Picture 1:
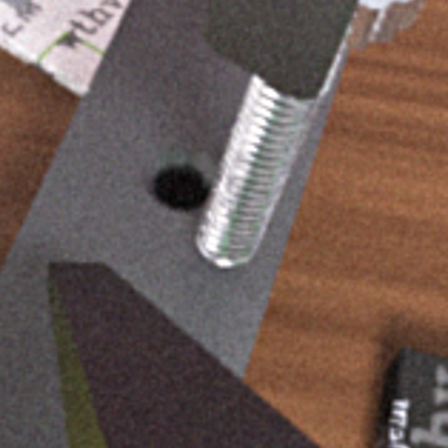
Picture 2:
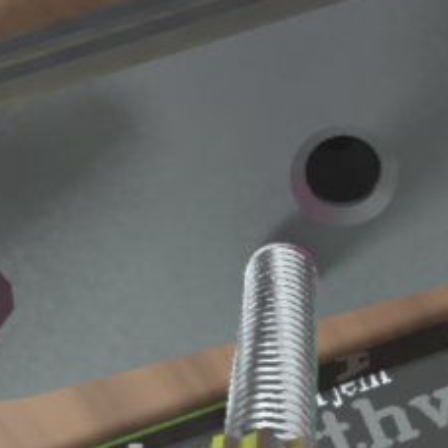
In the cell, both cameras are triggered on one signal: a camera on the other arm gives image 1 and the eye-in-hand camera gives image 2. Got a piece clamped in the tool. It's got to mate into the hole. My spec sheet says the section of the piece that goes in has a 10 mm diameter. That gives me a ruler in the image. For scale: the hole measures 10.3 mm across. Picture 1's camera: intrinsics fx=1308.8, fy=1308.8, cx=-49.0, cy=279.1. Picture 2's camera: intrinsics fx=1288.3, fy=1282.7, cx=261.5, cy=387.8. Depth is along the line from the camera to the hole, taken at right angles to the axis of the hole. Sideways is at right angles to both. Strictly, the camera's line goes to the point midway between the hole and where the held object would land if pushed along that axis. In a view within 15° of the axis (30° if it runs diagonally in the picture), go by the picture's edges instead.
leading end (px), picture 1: (225, 242)

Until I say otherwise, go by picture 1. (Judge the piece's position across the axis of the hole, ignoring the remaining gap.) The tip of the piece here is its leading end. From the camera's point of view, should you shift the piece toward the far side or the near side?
The far side
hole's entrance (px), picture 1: (183, 180)
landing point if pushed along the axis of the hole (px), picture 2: (281, 266)
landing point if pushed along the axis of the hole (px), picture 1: (222, 251)
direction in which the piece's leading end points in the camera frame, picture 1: [-0.04, 0.54, 0.84]
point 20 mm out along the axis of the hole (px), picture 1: (209, 102)
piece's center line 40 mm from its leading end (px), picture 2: (270, 430)

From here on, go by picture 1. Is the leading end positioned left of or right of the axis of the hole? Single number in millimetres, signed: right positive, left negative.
9.9

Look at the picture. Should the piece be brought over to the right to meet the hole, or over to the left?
left
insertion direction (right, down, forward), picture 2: [0.02, -0.50, 0.87]
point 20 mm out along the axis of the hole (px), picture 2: (349, 236)
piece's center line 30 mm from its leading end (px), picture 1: (270, 125)
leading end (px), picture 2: (281, 273)
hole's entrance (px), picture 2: (343, 176)
